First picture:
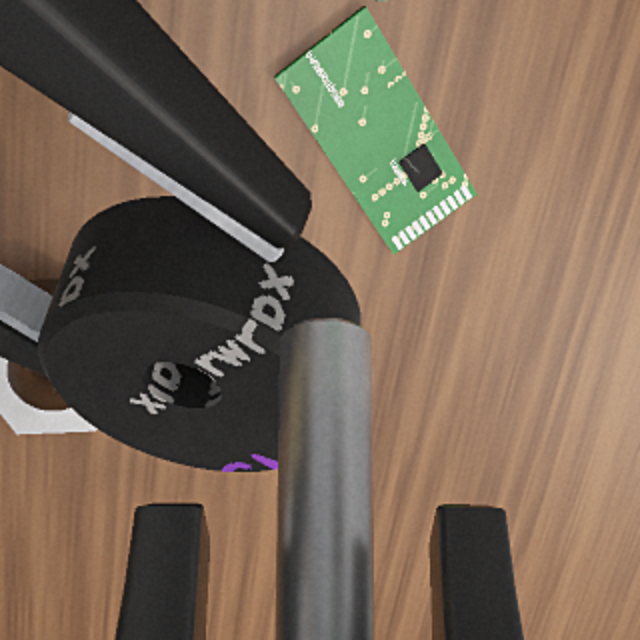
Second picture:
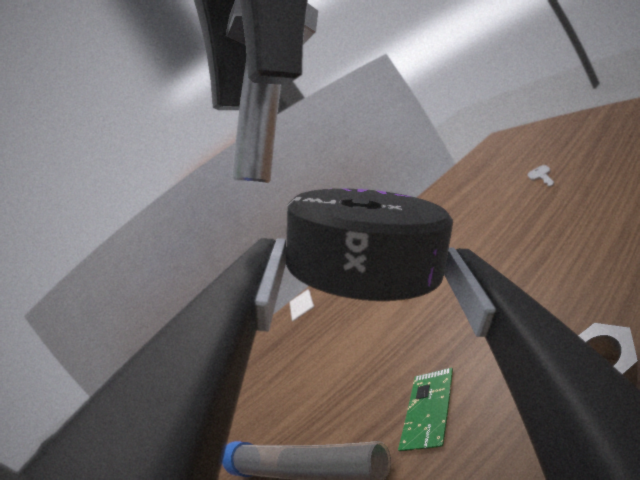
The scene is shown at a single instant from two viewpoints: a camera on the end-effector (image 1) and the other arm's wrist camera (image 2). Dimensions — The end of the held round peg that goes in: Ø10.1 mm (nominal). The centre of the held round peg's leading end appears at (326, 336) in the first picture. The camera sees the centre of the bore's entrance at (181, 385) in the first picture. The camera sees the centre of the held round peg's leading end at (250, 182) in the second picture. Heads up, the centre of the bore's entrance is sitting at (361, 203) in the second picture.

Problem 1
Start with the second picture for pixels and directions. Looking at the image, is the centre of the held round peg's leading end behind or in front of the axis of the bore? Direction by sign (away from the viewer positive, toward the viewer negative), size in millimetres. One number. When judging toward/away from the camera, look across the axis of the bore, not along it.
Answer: 6
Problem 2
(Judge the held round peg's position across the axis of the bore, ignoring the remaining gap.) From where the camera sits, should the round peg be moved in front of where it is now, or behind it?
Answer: in front
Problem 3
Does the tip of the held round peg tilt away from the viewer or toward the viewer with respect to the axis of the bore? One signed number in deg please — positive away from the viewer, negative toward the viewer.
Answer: -14
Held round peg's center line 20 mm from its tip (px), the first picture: (325, 509)
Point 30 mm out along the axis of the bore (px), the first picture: (120, 597)
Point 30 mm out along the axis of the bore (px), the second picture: (370, 78)
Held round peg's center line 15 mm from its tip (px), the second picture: (256, 125)
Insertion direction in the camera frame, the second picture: [-0.06, 0.95, 0.32]
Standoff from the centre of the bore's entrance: 3 mm
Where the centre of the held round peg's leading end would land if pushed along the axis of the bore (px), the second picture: (250, 193)
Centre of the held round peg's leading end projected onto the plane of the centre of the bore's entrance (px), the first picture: (331, 314)
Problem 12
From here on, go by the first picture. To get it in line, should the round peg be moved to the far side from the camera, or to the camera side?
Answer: To the far side from the camera, 24 mm.
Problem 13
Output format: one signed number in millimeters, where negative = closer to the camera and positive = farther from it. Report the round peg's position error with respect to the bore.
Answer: -24
